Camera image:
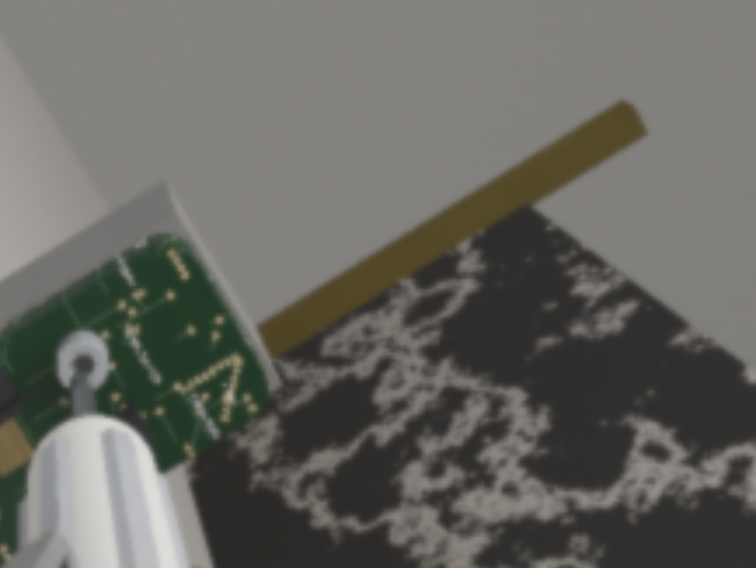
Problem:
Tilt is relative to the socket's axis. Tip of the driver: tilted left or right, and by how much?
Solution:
Left by 2.5°
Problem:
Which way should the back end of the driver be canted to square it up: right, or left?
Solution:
It should be canted left.
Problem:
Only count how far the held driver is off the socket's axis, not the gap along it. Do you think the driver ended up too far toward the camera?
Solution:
Yes
